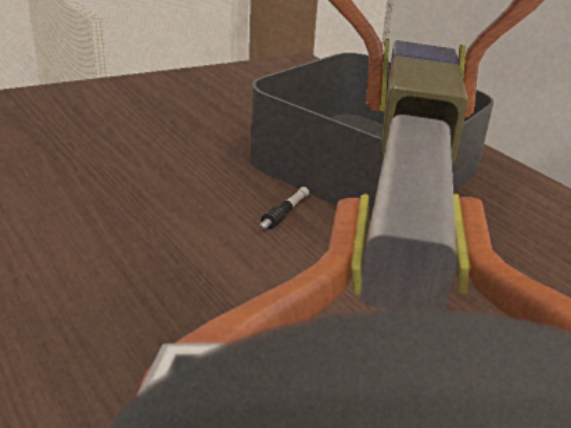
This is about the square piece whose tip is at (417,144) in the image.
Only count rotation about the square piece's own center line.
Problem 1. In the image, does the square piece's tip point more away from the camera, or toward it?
Away
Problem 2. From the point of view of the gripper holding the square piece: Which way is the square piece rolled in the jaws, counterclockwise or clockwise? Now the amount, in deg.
Clockwise, 9 degrees
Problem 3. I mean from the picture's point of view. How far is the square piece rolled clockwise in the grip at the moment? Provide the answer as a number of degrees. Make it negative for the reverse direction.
9
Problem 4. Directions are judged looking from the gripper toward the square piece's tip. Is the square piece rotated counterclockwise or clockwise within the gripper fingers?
Clockwise
